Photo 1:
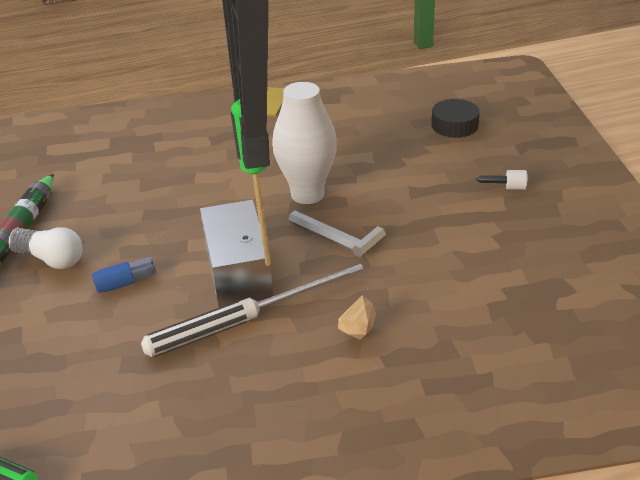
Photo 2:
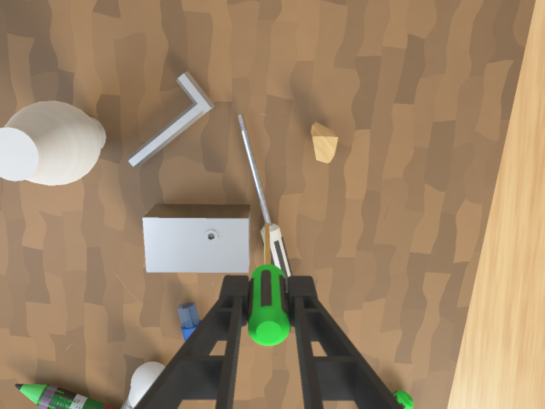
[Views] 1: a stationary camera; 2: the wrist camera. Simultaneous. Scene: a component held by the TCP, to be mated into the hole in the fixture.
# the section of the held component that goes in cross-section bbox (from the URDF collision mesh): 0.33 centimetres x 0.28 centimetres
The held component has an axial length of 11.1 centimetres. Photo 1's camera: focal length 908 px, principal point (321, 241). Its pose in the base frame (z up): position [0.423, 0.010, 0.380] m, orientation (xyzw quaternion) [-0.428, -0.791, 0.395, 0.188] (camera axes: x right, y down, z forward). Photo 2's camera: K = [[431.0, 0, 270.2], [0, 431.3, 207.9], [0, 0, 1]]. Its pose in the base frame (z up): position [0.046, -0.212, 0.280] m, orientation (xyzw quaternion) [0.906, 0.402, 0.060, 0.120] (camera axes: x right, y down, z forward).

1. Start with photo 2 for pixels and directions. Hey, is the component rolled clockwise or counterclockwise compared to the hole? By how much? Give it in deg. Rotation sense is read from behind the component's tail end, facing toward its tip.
Unclear from this view: somewhere between 24° clockwise and 21° counterclockwise. A closer look or another angle would help.
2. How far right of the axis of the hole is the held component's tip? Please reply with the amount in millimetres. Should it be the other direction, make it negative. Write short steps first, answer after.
Tip at (266, 224), hole at (211, 236)
Gap along the axis ≈ 2.8 mm
Pushed straight in, it lands at (266, 223)
Its miss has a component of 52.0 px right
Scale that way ≈ 1.67 px/mm
Offset = 52.0 / 1.67 = 31.1 mm
So: 31.1
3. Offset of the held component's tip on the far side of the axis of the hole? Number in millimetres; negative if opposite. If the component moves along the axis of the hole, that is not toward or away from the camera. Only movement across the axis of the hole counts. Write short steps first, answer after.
Photo 2: tip at (266, 224), hole at (211, 236)
Photo 1: tip at (268, 264), hole at (245, 237)
Let g be the gap along the axis, d the offset away from photo 2's camera, and s the offset to the right in photo 2
s ≈ 31.1 mm
In photo 2 it looks -17.5 mm out along the axis: 0.35 g + 0.92 d - 0.16 s = -17.5
In photo 1 it looks -17.5 mm out along the axis: 0.79 g + 0.06 d - 0.6 s = -17.5
Solving: g = 2.6 mm, d = -14.6 mm
So: -14.6
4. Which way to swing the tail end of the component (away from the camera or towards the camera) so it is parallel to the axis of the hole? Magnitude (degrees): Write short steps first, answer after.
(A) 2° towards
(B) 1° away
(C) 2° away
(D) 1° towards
If it were straight, the component would be seen about 18° from end-on
It's seen about 20° from end-on
Its tail end leans 20 - 18 = 2° away from the camera, so its tip points towards the camera
So: A
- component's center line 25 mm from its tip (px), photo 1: (263, 231)
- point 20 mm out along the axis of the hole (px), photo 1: (242, 211)
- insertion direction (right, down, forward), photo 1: [0.04, 0.79, 0.62]
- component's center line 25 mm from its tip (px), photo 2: (266, 240)
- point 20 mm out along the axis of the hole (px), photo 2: (206, 248)
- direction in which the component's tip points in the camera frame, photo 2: [-0.02, -0.30, 0.95]
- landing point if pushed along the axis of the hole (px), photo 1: (268, 267)
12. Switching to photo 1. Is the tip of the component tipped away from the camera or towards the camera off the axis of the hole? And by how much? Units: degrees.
0°
